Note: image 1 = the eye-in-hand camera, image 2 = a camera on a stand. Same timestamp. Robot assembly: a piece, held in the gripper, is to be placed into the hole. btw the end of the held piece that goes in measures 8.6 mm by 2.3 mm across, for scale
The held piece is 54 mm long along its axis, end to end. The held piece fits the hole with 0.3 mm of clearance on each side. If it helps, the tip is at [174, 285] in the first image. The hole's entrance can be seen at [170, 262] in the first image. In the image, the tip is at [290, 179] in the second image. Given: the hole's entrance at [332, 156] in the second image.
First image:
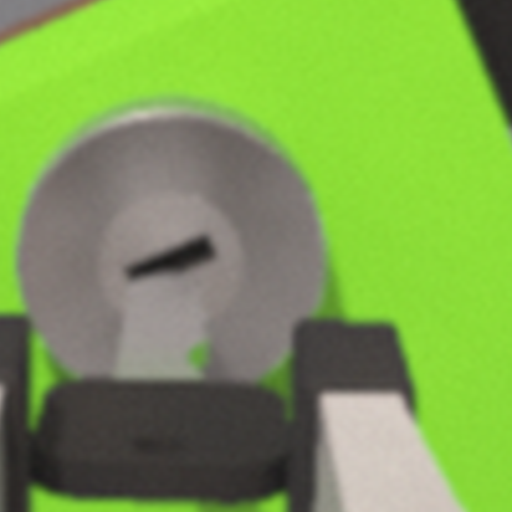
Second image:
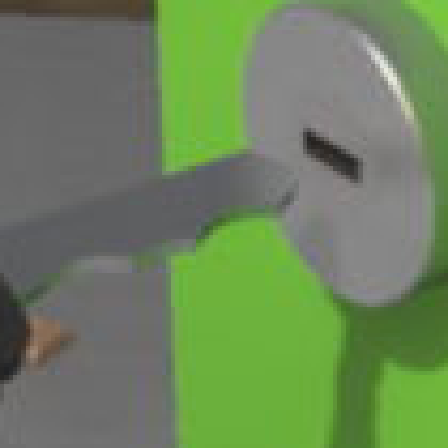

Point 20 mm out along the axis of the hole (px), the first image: [170, 322]
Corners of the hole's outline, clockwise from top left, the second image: [303, 126], [360, 159], [360, 186], [304, 153]
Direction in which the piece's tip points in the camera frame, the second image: [0.79, -0.27, 0.54]
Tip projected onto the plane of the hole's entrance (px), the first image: [174, 271]
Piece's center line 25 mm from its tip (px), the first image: [167, 365]

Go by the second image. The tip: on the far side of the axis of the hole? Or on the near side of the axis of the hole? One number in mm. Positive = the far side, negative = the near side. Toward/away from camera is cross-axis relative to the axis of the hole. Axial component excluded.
1

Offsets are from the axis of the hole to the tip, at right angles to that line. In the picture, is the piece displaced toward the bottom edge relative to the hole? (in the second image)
Yes

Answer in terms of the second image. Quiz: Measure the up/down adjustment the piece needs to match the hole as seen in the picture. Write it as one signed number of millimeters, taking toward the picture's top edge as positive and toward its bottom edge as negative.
+1 mm
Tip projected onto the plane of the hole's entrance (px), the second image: [332, 164]
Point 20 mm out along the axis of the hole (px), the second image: [163, 216]
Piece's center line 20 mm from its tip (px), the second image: [116, 237]

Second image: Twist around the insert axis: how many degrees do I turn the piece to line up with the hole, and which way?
25°, counterclockwise

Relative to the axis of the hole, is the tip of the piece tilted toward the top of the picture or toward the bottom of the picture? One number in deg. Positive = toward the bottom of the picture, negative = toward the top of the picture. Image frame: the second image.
1

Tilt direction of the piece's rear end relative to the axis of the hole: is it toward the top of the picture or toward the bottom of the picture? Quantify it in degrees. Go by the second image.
1° up
